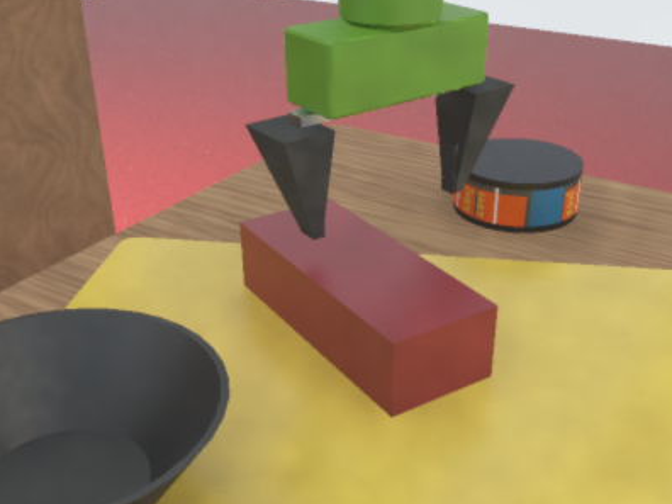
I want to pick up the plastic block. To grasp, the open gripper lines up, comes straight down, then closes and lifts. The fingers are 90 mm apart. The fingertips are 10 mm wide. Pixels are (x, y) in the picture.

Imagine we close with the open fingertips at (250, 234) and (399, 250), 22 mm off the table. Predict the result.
It slips out as the fingers close.
